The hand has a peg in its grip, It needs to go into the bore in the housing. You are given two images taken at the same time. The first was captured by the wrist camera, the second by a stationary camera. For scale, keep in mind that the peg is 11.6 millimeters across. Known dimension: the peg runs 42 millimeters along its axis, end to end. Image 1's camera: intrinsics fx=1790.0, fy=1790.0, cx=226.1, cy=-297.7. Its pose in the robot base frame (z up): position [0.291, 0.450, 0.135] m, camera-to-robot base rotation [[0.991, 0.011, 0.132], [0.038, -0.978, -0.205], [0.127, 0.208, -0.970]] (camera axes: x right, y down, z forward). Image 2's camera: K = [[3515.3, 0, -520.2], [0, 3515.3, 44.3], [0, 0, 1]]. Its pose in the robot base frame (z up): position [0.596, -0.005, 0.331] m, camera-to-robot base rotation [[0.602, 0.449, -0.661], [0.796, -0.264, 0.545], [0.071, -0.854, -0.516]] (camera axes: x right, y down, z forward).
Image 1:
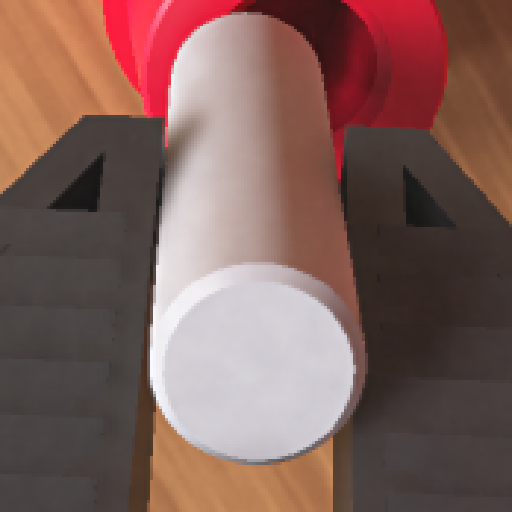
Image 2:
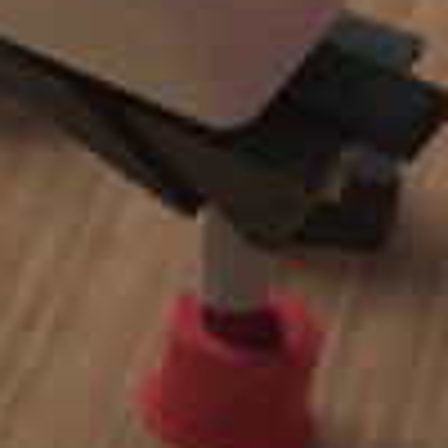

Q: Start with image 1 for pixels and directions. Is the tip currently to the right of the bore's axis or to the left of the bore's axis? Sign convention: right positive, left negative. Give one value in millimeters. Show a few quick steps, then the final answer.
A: Tip at (246, 82), bore at (297, 73)
Gap along the axis ≈ 2.2 mm
Pushed straight in, it lands at (242, 70)
Its miss has a component of 50.9 px left
Scale that way ≈ 12.87 px/mm
Offset = 50.9 / 12.87 = 4.0 mm
Answer: -4.0
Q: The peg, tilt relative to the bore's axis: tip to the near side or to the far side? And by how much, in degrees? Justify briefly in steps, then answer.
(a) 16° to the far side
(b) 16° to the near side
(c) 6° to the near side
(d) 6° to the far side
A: Tip at (246, 82)
30 mm back along its center line: (253, 263)
If it were straight, that would be at (314, 288)
The difference has a component of 42.7 px to the near side
At about 14.94 px/mm, that's 42.7 / 14.94 = 2.9 mm
Its back end leans asin(2.9 / 30) = 6° that way, so its tip points to the far side
Answer: d
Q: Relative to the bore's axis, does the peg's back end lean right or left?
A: left
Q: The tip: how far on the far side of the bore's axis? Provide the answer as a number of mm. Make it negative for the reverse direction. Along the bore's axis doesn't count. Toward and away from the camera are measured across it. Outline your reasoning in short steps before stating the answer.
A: Image 1: tip at (246, 82), bore at (297, 73)
Image 2: tip at (231, 299), bore at (247, 324)
Let g be the gap along the axis, d the offset away from image 1's camera, and s the offset to the right in image 1
s ≈ -4.0 mm
In image 1 it looks -0.8 mm out along the axis: 0.43 g + 0.9 d + 0.03 s = -0.8
In image 2 it looks 3.4 mm out along the axis: 0.83 g - 0.54 d - 0.13 s = 3.4
Solving: g = 2.3 mm, d = -1.8 mm
Answer: -1.8
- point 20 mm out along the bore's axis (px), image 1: (346, 194)
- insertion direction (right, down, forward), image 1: [-0.13, -0.21, 0.97]
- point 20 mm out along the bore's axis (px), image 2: (270, 222)
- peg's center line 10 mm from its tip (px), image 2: (239, 244)
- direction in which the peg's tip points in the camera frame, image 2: [-0.04, 0.92, 0.40]
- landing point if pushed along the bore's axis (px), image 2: (228, 310)
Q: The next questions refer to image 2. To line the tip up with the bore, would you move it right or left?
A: right
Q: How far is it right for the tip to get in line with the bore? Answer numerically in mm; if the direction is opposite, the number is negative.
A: 3.4
